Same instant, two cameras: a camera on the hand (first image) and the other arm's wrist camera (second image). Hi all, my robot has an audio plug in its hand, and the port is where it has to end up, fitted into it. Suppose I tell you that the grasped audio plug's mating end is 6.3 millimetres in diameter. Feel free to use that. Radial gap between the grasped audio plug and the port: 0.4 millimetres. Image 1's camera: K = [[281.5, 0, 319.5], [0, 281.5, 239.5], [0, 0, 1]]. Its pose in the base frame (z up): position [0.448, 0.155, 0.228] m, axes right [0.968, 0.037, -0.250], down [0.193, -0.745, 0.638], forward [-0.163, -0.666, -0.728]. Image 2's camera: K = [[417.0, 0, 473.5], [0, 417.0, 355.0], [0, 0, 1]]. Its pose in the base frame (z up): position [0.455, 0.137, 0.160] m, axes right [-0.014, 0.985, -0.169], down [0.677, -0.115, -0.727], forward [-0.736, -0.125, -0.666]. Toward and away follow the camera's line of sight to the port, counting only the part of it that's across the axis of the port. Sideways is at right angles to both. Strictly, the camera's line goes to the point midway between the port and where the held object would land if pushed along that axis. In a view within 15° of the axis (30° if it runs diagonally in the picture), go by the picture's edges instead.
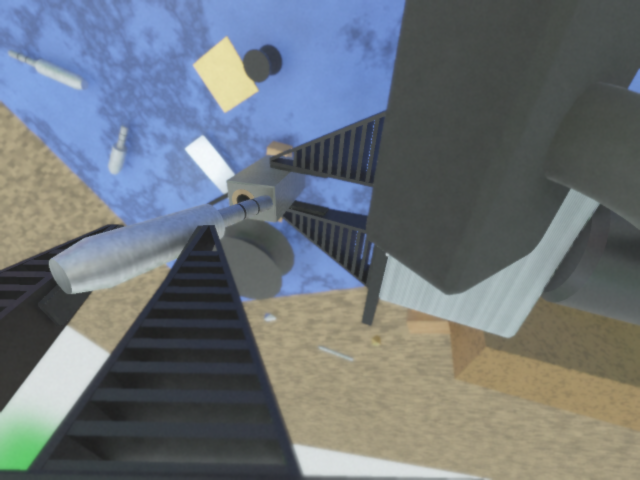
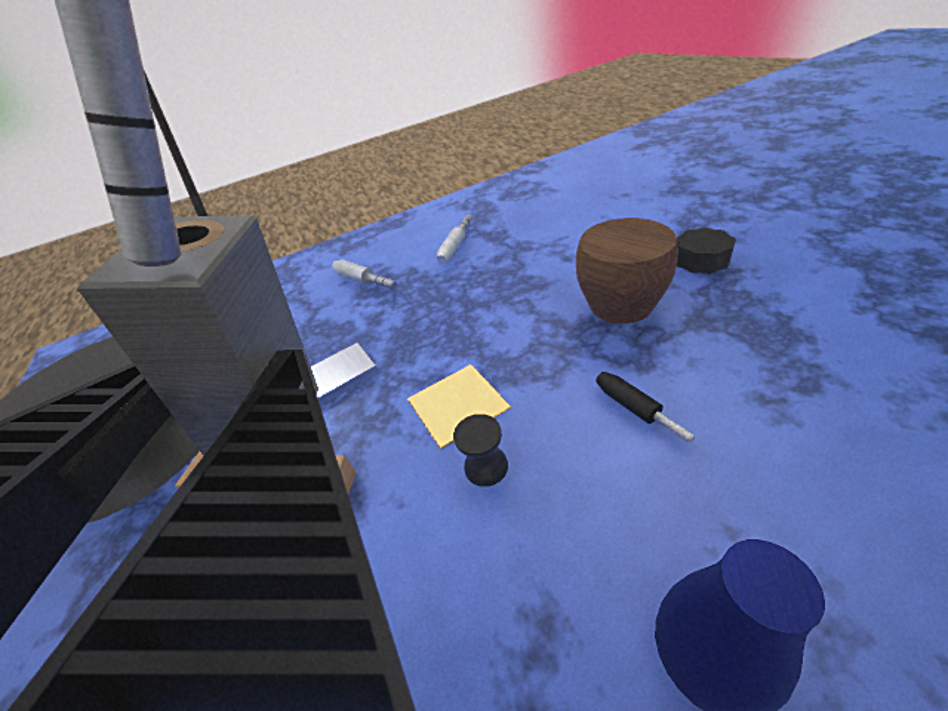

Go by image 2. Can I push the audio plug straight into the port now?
No. Tilt the audio plug's tail end 14.5° left and 7.8° closer to the camera, pivoting on its tip. Shift the audio plug 5.1 mm right and 11.2 mm farther from the camera. Then slide it straight in.
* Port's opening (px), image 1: [244, 201]
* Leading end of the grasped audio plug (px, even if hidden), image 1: [267, 201]
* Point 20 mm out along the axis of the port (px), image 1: [219, 222]
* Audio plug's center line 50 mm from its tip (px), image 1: [151, 243]
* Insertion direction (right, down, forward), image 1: [0.24, -0.50, 0.83]
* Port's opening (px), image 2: [185, 235]
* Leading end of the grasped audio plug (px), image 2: [155, 261]
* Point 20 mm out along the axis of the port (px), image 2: [112, 91]
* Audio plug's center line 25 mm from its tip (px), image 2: [101, 36]
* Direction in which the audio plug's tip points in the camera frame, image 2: [-0.12, 0.88, 0.46]
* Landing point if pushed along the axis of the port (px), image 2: [162, 275]
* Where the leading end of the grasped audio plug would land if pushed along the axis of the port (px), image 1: [269, 199]
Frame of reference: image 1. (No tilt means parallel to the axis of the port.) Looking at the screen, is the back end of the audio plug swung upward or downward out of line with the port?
upward
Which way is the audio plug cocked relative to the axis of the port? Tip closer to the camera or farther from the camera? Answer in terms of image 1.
Closer
